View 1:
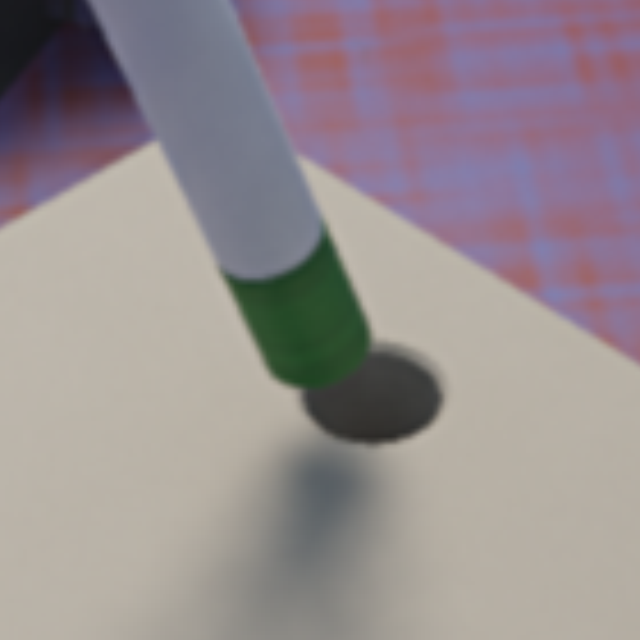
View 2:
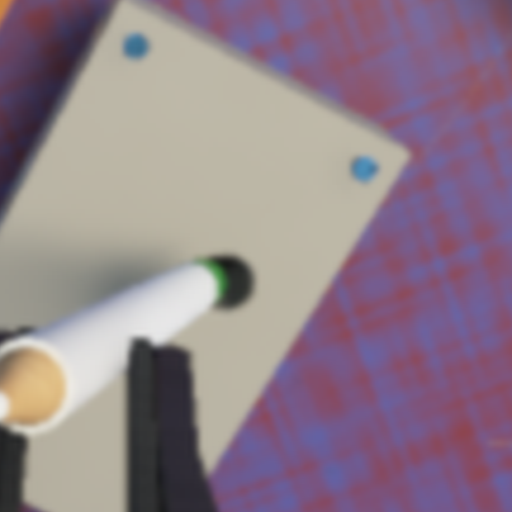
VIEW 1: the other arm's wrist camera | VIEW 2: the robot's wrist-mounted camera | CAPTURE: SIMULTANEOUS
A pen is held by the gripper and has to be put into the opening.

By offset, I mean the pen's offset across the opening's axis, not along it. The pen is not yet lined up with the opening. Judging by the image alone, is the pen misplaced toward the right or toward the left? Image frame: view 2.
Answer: Toward the left

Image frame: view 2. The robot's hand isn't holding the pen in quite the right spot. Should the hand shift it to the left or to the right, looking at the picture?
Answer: It should shift it to the right.

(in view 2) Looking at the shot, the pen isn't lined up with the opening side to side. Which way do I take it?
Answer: Right

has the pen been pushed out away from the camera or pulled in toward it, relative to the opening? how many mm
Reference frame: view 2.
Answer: pulled in toward the camera, 3.5 mm

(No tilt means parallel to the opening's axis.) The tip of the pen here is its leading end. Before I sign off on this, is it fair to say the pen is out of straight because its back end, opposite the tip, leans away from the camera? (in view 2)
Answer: No

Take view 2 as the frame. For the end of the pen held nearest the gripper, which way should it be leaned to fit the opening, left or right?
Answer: right

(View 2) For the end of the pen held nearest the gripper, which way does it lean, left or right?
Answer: left

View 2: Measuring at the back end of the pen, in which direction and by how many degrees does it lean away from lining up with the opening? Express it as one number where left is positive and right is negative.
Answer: +7.8°
